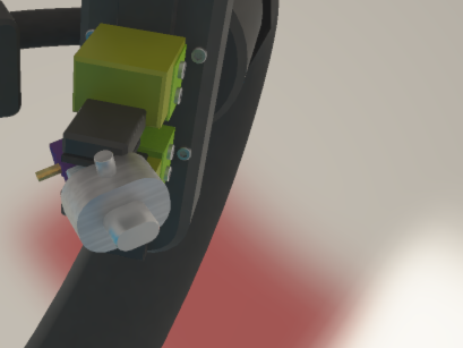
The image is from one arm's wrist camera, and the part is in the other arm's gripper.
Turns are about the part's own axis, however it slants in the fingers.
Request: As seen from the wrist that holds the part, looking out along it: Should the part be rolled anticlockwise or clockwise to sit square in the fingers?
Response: anticlockwise
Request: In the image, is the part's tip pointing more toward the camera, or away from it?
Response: toward
